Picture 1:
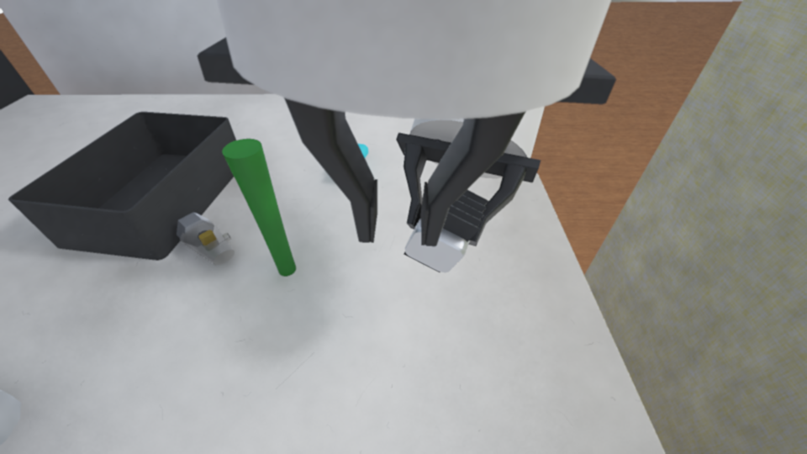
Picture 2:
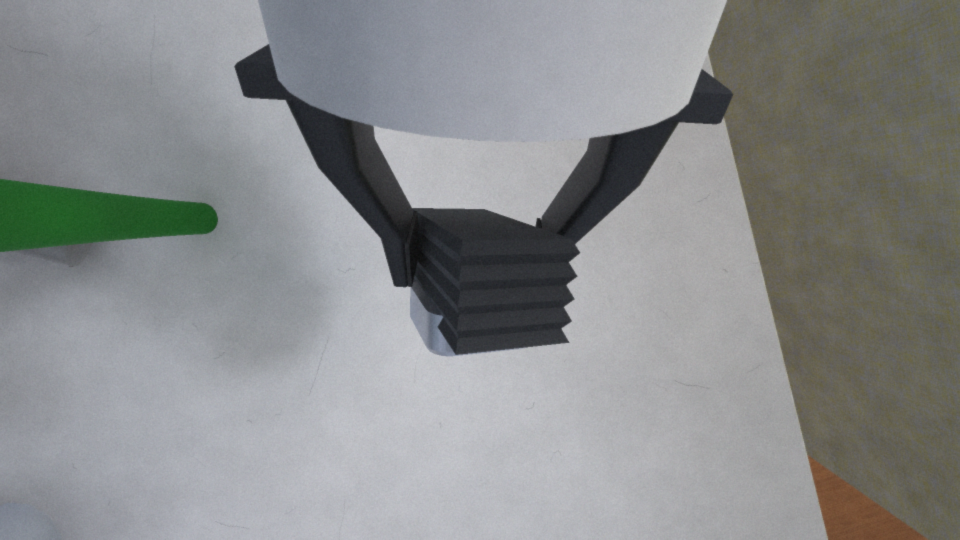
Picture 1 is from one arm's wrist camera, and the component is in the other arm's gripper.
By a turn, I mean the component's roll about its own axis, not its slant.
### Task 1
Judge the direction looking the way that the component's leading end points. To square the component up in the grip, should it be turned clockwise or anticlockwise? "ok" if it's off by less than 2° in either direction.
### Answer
Clockwise
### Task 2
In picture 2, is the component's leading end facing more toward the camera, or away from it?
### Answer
Away
